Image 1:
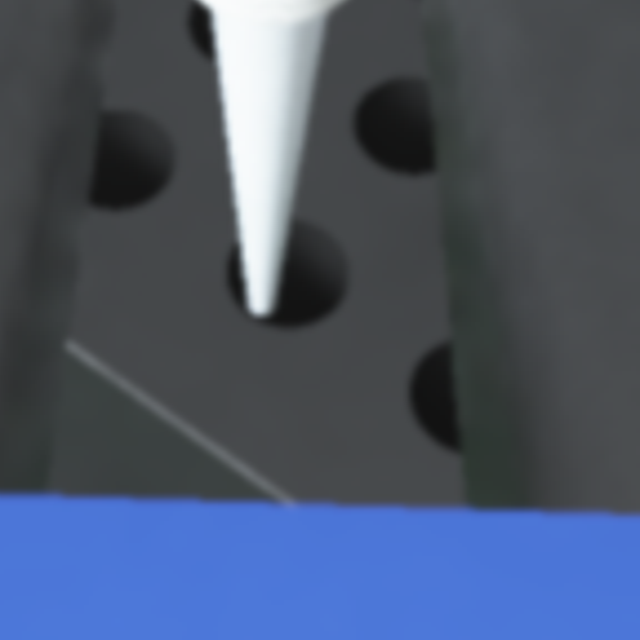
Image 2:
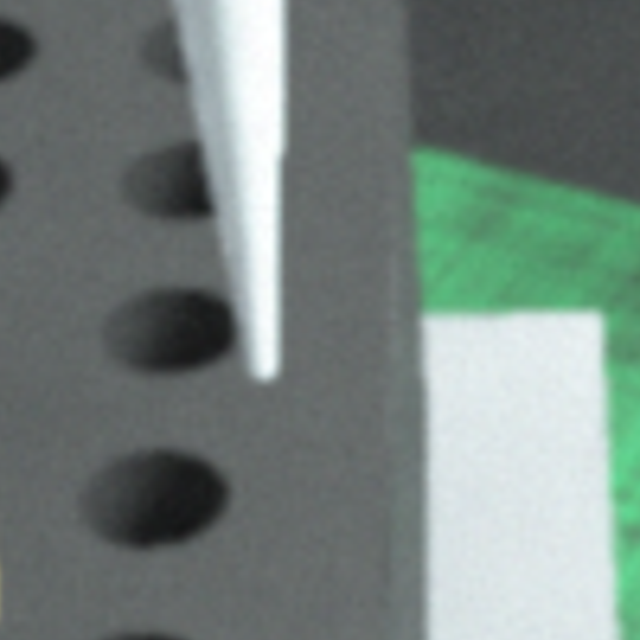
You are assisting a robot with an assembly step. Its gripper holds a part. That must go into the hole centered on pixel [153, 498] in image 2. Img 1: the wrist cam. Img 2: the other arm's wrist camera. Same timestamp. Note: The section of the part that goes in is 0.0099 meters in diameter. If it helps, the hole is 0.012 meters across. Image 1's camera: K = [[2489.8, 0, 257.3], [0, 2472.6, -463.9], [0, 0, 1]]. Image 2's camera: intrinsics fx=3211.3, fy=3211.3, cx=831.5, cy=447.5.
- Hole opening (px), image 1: x=287, y=272
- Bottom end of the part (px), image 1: x=261, y=304
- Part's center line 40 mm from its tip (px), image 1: x=269, y=42
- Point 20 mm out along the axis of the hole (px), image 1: x=292, y=154
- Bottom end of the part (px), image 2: x=261, y=370
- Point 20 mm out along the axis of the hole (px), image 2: x=126, y=302
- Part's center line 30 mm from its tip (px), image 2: x=232, y=51
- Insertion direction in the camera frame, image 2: [-0.04, 0.75, 0.66]
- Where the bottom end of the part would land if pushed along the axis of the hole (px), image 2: x=271, y=466
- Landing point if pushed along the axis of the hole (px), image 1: x=260, y=361
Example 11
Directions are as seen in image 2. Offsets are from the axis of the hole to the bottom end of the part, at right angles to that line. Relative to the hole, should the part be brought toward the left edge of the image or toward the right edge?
It should be brought toward the left edge.
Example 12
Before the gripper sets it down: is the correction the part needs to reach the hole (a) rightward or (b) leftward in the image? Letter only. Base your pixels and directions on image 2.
b
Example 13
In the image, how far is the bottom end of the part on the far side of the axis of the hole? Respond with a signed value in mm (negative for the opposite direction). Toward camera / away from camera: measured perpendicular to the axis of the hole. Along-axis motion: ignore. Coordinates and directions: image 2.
2.2
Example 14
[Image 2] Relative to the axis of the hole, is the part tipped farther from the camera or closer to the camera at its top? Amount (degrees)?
0°
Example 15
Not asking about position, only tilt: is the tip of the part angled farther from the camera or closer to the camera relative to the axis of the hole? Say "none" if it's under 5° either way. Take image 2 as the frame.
none
